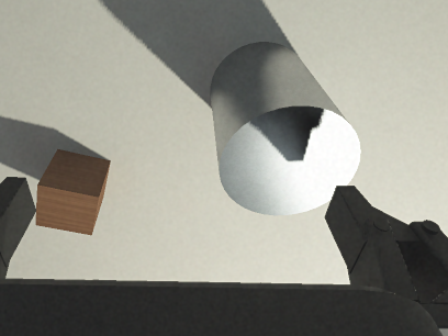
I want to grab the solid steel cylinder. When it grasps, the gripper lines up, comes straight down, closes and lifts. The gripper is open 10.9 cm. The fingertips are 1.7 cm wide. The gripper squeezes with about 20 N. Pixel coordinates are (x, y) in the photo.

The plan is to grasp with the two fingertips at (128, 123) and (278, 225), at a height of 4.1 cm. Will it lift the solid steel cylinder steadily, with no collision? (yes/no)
no
